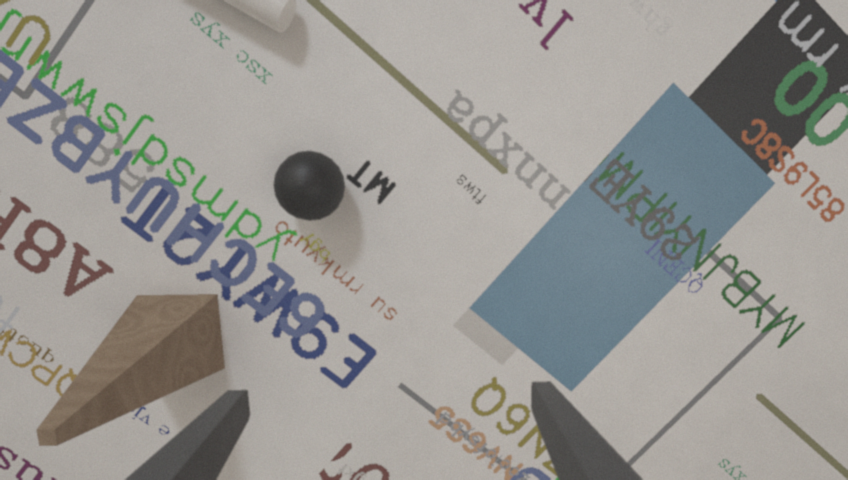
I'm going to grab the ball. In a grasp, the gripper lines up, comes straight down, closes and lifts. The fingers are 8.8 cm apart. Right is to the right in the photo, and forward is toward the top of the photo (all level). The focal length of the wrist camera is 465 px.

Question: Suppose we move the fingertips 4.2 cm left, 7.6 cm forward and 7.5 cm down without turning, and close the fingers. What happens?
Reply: It slips out as the fingers close.

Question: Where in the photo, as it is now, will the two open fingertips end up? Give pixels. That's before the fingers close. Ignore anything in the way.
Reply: (200, 152) and (402, 148)

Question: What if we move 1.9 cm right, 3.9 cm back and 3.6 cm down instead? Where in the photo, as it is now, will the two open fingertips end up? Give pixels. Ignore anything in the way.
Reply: (333, 442) and (551, 436)

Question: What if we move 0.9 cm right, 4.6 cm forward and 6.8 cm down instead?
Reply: (317, 221) and (517, 217)

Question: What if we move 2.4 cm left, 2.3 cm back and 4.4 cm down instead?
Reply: (231, 396) and (444, 390)

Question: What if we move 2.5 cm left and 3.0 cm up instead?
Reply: (105, 466) and (459, 456)

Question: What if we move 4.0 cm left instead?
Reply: (118, 403) and (402, 395)

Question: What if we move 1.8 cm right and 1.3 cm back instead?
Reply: (309, 438) and (585, 430)

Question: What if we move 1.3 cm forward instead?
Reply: (246, 364) and (532, 357)

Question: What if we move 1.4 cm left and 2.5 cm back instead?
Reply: (209, 474) and (483, 466)
